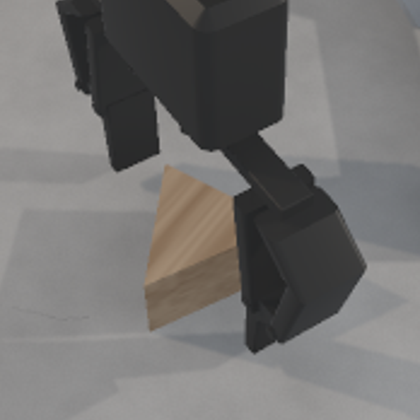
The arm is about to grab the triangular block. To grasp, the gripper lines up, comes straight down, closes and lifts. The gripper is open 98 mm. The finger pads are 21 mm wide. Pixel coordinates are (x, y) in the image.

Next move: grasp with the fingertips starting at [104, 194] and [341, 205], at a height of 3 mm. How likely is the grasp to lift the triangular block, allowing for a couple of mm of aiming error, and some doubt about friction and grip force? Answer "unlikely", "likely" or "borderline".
borderline
